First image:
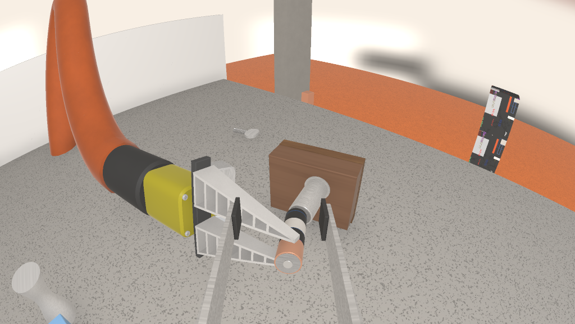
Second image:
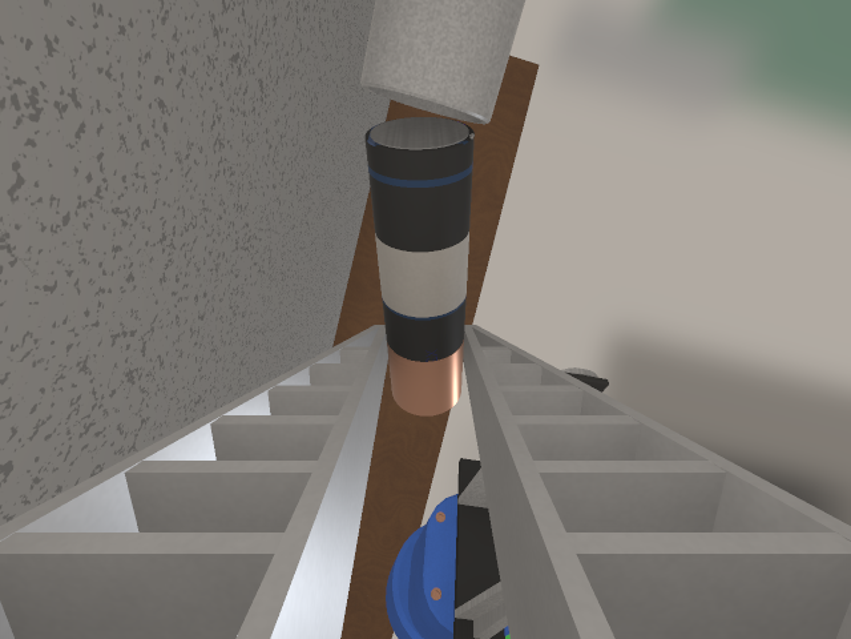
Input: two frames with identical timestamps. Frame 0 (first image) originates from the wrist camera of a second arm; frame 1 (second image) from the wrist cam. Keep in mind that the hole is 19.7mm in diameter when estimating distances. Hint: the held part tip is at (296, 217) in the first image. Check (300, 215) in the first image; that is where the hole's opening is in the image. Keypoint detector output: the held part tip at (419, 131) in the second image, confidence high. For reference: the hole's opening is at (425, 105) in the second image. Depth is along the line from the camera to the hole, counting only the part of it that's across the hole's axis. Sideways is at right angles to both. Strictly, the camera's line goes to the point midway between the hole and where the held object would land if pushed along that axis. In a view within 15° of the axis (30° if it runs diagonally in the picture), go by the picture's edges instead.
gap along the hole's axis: 4 mm
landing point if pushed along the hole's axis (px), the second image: (425, 105)
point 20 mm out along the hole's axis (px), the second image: (397, 223)
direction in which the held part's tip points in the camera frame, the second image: [-0.02, -0.76, -0.65]
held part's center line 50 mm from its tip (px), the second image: (425, 347)
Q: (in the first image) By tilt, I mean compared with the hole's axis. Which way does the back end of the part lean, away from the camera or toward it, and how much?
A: Toward the camera, 21.7 degrees.
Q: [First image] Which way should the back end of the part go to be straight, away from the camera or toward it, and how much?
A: Away from the camera, 21.7 degrees.
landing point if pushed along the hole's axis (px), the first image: (298, 214)
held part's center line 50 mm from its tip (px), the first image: (290, 250)
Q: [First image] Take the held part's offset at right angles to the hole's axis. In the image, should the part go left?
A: No
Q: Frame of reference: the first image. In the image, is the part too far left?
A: Yes
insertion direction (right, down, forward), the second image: [0.26, -0.90, -0.36]
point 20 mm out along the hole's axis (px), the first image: (290, 230)
